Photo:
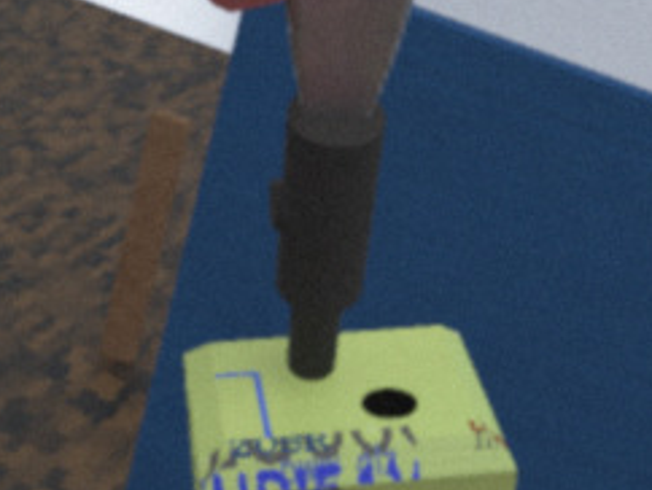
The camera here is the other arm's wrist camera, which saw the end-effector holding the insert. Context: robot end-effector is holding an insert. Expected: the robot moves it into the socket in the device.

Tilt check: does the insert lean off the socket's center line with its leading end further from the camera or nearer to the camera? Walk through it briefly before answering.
If it were straight, the insert would be seen about 58° from end-on
It's seen about 43° from end-on
Its tail end leans 58 - 43 = 15° nearer to the camera, so its leading end points further from the camera
Answer: Further

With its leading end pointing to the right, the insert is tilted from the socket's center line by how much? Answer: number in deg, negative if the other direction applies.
-5

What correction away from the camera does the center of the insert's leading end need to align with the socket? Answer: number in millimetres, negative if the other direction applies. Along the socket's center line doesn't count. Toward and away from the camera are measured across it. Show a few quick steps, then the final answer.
Leading end at (310,364), socket at (389,403)
Gap along the axis ≈ 0.6 mm
Pushed straight in, it lands at (310,370)
Its miss has a component of 32.3 px further from the camera
Scale that way ≈ 6.77 px/mm
Offset = 32.3 / 6.77 = 4.8 mm
Answer: -4.8
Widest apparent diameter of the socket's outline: 57 px
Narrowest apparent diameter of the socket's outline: 31 px
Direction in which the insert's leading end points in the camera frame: [-0.09, 0.58, 0.81]
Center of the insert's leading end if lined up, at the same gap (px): (389,396)
